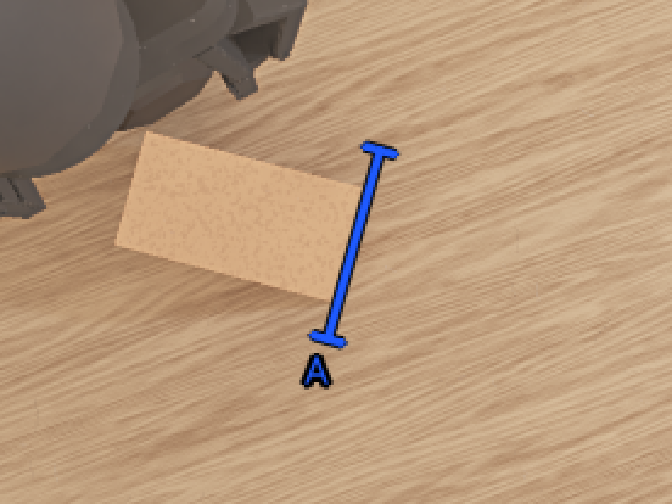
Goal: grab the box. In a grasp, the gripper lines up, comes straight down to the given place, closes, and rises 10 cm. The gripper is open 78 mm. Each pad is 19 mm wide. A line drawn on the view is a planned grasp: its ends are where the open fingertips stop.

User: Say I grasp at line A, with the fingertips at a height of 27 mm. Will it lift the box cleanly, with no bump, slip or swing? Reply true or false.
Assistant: true
